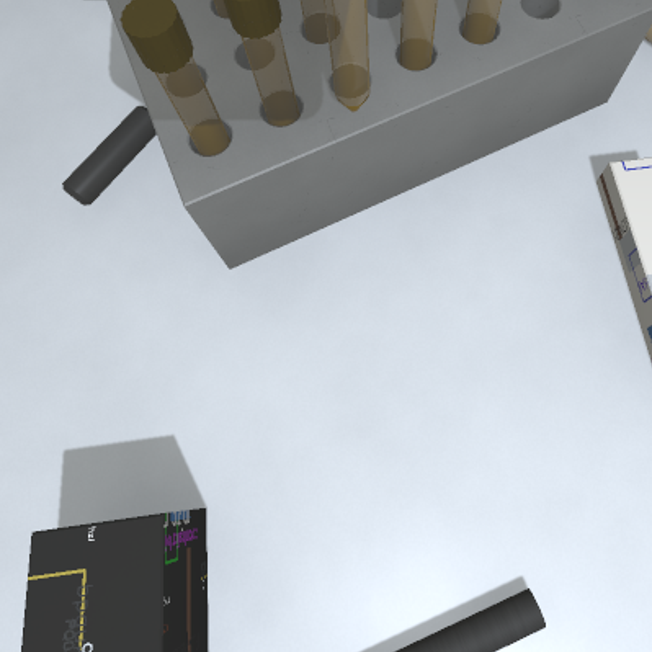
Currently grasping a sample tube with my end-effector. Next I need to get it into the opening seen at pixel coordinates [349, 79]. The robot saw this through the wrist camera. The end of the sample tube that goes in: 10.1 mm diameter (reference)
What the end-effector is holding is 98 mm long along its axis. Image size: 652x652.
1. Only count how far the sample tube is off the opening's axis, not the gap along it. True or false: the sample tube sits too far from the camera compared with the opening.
False
